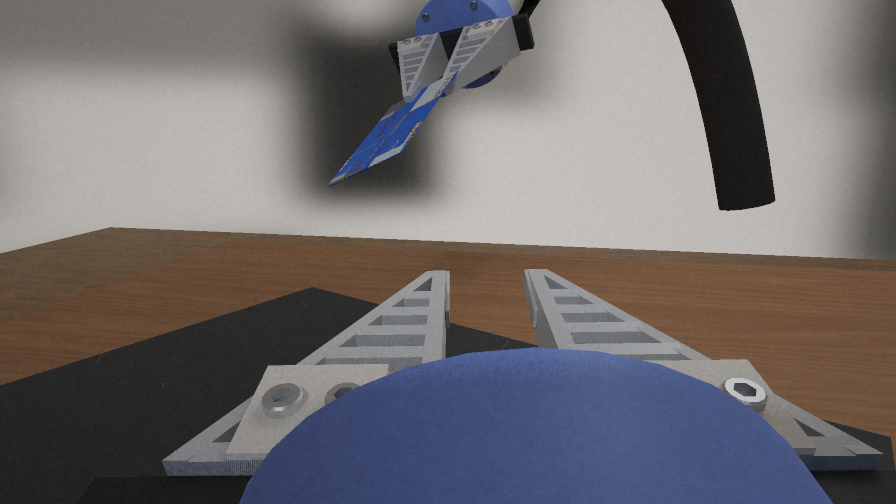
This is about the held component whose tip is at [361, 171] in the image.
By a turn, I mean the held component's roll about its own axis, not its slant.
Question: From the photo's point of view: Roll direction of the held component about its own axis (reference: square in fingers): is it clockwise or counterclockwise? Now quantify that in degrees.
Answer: Counterclockwise, 17 degrees
